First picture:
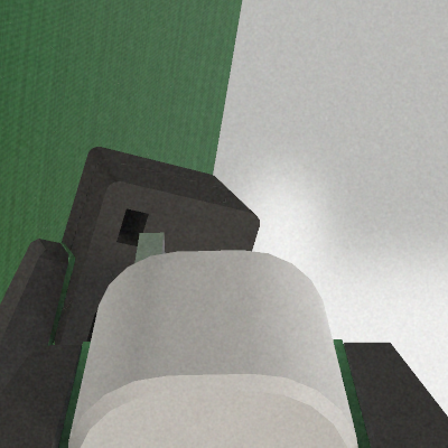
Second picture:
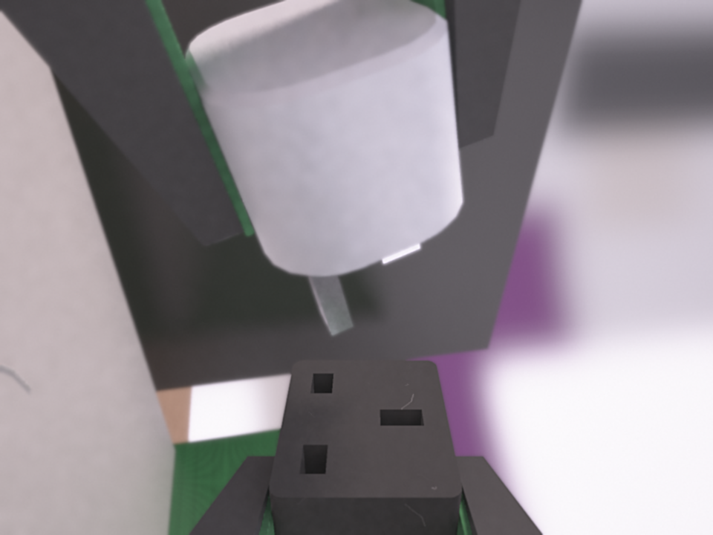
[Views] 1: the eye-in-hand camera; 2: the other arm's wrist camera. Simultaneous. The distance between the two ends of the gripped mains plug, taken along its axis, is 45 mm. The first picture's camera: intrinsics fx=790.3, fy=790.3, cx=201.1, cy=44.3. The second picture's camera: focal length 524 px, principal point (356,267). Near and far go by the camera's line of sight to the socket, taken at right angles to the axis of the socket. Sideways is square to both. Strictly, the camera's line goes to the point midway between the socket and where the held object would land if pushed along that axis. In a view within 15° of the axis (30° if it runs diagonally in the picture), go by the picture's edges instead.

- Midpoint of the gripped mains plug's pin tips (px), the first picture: (212,305)
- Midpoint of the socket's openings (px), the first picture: (161,288)
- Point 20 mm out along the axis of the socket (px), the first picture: (183,331)
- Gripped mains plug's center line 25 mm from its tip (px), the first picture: (213,411)
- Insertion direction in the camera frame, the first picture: [-0.25, -0.09, 0.96]
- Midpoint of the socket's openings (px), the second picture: (364,417)
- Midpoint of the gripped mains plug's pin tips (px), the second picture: (363,267)
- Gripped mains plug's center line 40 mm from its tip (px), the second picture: (310,64)
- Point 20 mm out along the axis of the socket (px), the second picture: (364,335)
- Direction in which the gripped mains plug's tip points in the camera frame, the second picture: [0.20, 0.74, 0.64]
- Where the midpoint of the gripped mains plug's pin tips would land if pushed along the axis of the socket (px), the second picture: (364,388)
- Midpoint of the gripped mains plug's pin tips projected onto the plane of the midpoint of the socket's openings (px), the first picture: (173,245)

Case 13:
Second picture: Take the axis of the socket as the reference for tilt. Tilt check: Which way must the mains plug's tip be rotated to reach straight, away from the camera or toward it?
The tip must be rotated 14° toward the camera.

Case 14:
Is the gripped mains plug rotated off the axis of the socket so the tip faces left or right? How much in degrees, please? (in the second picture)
Right, 11 degrees

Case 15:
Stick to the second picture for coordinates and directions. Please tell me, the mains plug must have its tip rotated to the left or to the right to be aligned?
To the left.

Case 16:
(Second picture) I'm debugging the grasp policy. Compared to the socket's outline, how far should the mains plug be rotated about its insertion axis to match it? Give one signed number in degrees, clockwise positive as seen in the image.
20°

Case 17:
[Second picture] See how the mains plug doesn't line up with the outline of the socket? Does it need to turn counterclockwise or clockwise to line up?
clockwise

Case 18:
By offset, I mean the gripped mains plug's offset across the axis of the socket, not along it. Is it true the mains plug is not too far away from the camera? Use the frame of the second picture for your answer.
No
